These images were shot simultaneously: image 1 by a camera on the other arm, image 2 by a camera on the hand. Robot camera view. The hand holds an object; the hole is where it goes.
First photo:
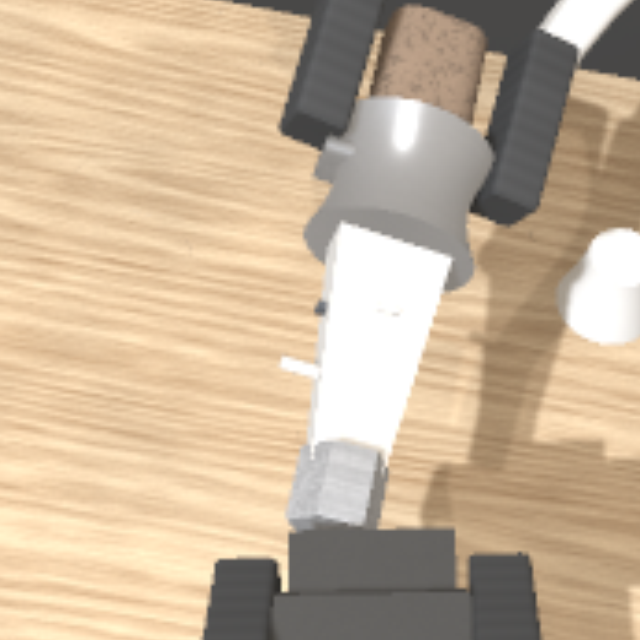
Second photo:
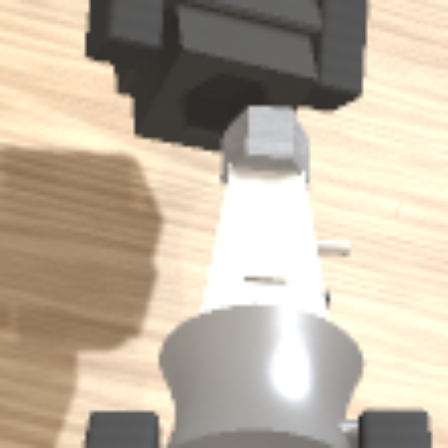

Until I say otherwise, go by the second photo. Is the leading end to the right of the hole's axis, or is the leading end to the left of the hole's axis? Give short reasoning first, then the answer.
Leading end at (266, 134), hole at (225, 108)
Gap along the axis ≈ 3.7 mm
Pushed straight in, it lands at (263, 114)
Its miss has a component of 36.3 px to the right
Scale that way ≈ 7.21 px/mm
Offset = 36.3 / 7.21 = 5.0 mm
So: right
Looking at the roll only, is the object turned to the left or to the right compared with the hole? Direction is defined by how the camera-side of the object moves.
left
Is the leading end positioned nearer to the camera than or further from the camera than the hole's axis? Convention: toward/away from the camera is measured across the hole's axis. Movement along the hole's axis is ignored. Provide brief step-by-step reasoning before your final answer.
The second photo: leading end at (266, 134), hole at (225, 108)
The first photo: leading end at (330, 531), hole at (374, 558)
Let g be the gap along the axis, d the offset away from the second photo's camera, and s the offset to the right in the second photo
s ≈ 5.0 mm
In the second photo it looks 4.4 mm out along the axis: 0.74 g + 0.67 d - 0.01 s = 4.4
In the first photo it looks 3.5 mm out along the axis: 0.92 g - 0.35 d + 0.18 s = 3.5
Solving: g = 3.8 mm, d = 2.5 mm
So: further
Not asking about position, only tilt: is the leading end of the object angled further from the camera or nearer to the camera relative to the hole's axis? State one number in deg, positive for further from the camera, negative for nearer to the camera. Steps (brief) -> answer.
If it were straight, the object would be seen about 49° from end-on
It's seen about 40° from end-on
Its back end leans 49 - 40 = 9° nearer to the camera, so its leading end points further from the camera
So: 9
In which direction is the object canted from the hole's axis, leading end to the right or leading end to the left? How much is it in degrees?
7 degrees right
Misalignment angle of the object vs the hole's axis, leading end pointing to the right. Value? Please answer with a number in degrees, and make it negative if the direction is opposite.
7
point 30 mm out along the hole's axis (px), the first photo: (373, 356)
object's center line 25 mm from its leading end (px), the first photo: (366, 359)
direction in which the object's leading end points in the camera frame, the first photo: [-0.17, 0.91, -0.37]
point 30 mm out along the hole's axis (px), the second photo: (252, 284)
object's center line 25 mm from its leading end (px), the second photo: (263, 263)
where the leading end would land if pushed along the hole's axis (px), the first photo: (329, 558)
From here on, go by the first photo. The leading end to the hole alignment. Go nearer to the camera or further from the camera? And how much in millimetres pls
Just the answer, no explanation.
0.0 mm
